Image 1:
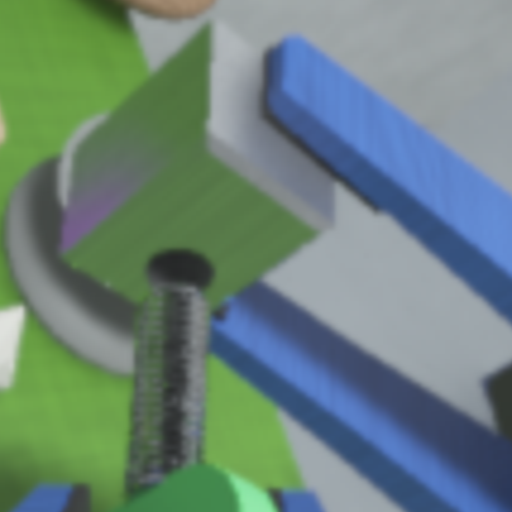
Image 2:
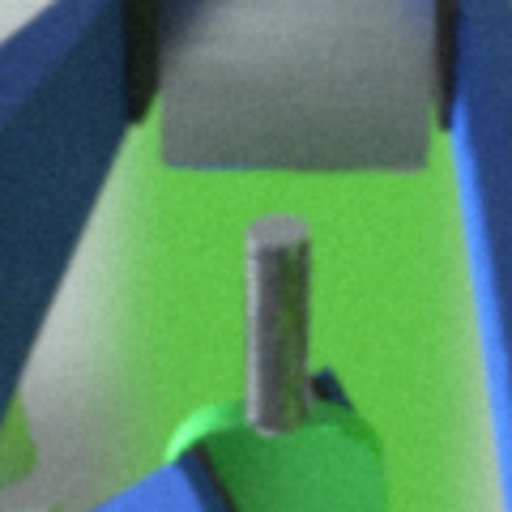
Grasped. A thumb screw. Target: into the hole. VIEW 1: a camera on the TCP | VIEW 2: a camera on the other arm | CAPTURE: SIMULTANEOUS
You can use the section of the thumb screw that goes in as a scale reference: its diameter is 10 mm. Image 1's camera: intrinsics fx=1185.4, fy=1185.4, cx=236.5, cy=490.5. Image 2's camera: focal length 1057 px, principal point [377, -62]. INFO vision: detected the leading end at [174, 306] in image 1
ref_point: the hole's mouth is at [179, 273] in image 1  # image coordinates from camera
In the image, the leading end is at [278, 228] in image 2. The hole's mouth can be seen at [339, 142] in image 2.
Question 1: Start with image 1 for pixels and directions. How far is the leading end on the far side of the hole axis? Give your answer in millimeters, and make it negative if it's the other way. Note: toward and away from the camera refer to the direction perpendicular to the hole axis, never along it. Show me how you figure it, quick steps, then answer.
Image 1: leading end at [174, 306], hole at [179, 273]
Image 2: leading end at [278, 228], hole at [339, 142]
Let g be the gap along the axis, d the offset away from image 1's camera, and s the offset to the right in image 1
s ≈ -0.5 mm
In image 1 it looks 4.6 mm out along the axis: 0.73 g + 0.68 d = 4.6
In image 2 it looks -8.8 mm across the axis (right is positive): 0.77 d - 0.64 s = -8.8
Solving: g = 17.3 mm, d = -11.8 mm
=> -11.8
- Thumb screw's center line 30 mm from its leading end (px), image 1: [163, 491]
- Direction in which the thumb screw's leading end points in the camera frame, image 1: [0.02, -0.84, 0.54]
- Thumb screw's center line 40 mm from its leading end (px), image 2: [276, 462]
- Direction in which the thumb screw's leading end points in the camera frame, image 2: [0.03, -0.97, -0.22]
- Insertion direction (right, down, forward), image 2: [0.03, -0.97, -0.22]
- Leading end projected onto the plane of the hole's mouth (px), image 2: [279, 119]
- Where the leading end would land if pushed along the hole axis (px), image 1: [179, 216]
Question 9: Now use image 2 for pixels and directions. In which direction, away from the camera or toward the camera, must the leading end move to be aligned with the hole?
Toward
